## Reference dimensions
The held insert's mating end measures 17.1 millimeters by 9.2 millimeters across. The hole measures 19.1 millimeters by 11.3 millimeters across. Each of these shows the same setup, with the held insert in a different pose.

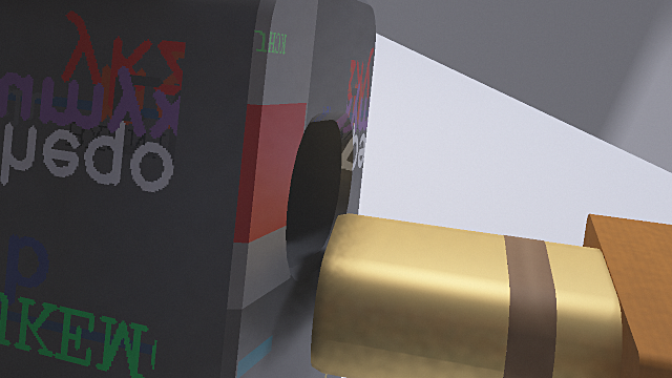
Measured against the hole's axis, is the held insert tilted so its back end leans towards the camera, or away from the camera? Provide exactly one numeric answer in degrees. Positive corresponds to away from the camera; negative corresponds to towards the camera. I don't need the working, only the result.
7
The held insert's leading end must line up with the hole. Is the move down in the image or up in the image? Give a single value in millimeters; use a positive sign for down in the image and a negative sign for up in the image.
-7.4
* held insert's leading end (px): (326, 286)

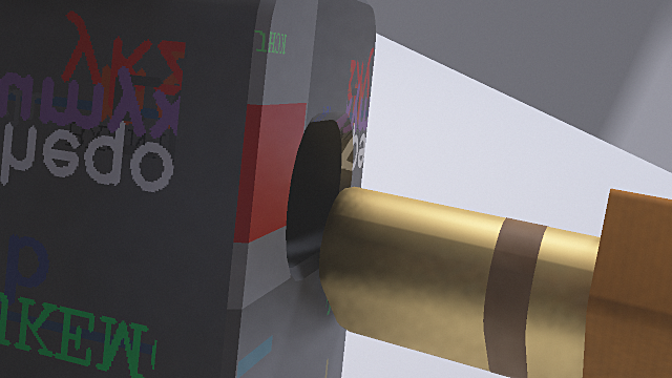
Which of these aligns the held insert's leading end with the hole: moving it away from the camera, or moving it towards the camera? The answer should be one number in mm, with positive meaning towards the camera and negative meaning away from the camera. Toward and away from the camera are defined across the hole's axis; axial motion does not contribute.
8.6
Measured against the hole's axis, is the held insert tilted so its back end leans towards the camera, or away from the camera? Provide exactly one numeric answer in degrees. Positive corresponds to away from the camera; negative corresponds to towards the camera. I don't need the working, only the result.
-4
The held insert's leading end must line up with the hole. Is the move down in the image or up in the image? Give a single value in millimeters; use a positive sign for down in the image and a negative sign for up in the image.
-5.2
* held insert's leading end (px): (344, 259)

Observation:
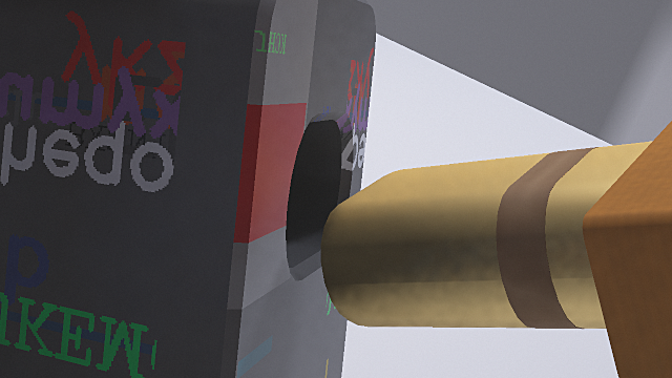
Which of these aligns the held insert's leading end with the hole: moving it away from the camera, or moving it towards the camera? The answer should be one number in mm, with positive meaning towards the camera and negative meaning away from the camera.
-1.0
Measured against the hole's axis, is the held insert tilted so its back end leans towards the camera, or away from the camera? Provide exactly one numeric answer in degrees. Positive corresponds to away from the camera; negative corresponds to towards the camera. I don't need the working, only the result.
-20
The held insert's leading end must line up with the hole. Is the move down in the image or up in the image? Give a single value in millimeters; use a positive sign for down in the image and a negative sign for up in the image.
-3.4
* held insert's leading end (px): (375, 244)

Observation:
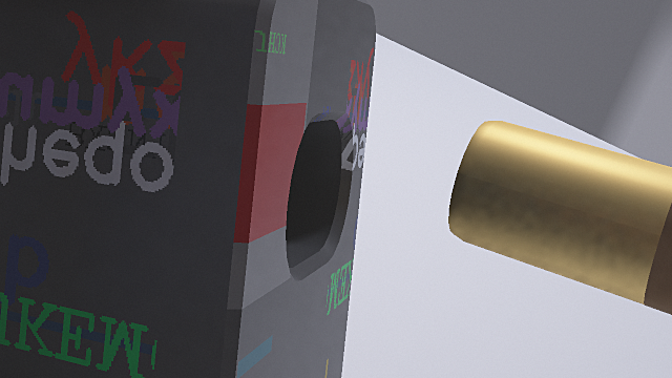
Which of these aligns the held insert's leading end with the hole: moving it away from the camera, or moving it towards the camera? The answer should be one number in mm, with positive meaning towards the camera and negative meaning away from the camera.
1.3
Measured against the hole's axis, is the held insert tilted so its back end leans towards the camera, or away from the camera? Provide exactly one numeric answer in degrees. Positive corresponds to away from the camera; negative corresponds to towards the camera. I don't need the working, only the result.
-9
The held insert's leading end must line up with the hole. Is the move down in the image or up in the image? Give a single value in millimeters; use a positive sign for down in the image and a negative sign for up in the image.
2.6
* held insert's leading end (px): (483, 181)

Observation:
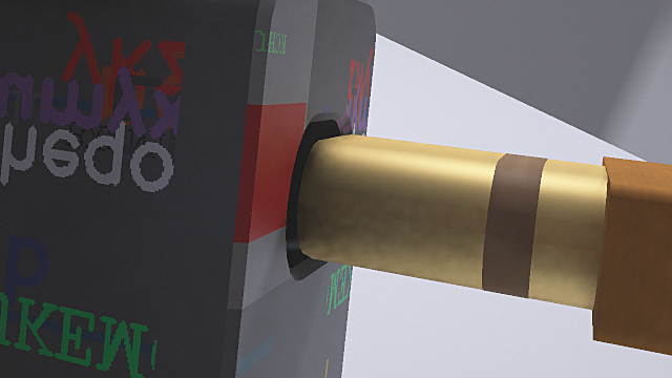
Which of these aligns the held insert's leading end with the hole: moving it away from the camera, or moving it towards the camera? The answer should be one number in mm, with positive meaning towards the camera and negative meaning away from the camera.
0.0
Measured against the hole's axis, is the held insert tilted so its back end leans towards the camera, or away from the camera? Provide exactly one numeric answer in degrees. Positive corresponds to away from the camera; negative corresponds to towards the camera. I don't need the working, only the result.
0
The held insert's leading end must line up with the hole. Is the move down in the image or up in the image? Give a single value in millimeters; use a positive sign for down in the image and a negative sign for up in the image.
0.0
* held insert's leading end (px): (325, 192)

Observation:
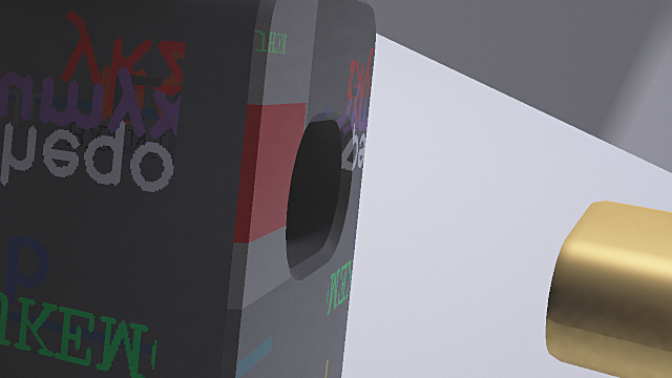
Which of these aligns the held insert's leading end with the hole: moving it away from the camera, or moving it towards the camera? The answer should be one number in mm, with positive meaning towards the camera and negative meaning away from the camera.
3.7
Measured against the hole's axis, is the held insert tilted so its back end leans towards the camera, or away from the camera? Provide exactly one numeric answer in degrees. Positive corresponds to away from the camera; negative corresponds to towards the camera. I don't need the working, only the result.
-10
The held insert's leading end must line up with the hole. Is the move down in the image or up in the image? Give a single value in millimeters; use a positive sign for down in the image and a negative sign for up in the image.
-3.3
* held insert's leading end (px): (574, 274)

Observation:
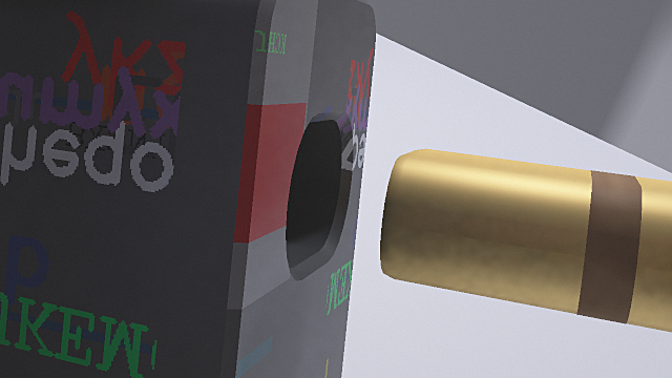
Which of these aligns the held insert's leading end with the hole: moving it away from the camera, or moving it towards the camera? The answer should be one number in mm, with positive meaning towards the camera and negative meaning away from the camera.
0.1
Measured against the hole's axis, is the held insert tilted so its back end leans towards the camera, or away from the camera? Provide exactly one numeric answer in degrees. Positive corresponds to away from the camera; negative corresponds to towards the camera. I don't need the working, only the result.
0
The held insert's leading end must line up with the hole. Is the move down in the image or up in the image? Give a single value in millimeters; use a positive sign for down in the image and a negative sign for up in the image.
-0.4
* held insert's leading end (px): (401, 208)
